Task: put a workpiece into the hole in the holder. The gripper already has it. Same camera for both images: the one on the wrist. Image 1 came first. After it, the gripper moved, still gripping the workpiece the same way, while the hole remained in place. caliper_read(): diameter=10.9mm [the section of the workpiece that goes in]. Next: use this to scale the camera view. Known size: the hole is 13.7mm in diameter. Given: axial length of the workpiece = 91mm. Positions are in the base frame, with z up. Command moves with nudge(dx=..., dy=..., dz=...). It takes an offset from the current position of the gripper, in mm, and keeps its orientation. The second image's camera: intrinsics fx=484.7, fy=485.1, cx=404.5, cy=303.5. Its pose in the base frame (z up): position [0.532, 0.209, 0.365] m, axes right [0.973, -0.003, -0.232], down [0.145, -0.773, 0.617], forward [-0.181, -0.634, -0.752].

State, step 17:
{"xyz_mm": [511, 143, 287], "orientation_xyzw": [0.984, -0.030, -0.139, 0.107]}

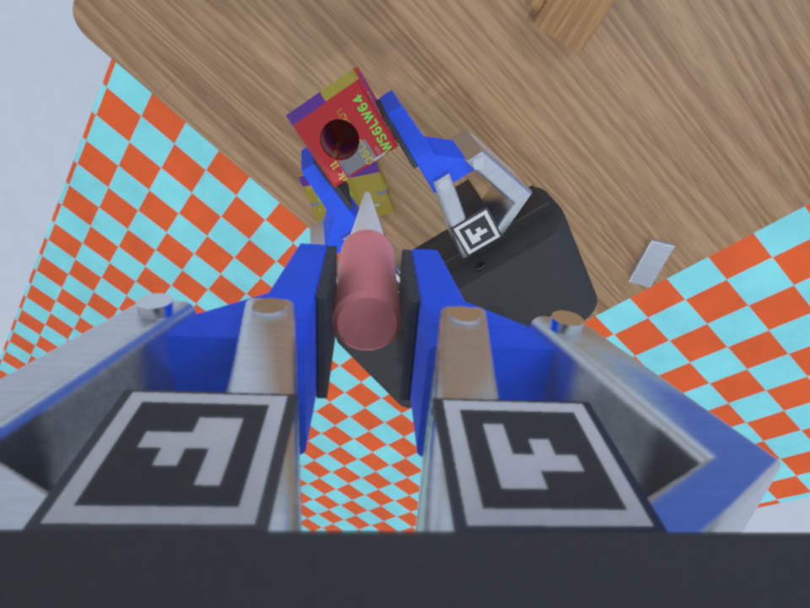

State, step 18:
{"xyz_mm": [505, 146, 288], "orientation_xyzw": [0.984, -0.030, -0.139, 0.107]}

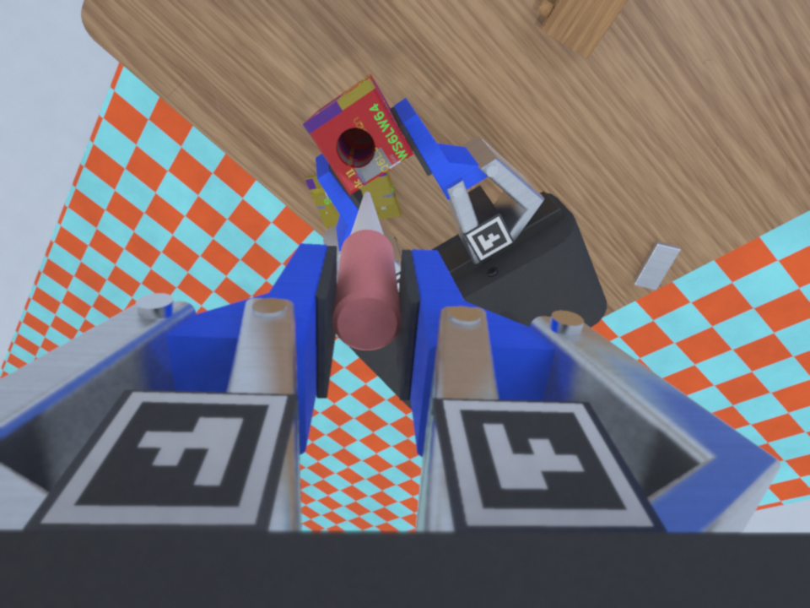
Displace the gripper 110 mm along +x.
nudge(dx=110, dy=0, dz=0)

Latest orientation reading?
[0.984, -0.030, -0.139, 0.107]
